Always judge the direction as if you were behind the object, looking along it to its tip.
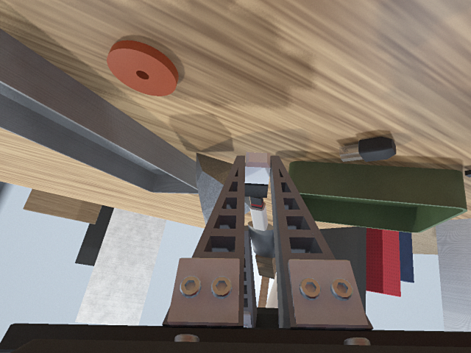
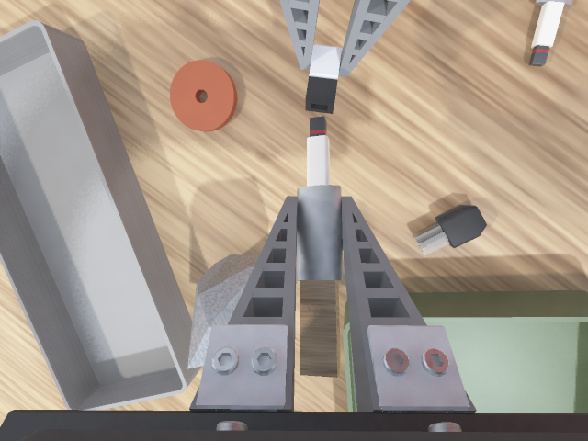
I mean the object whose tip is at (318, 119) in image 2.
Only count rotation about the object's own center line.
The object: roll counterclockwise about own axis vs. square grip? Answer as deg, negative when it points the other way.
14
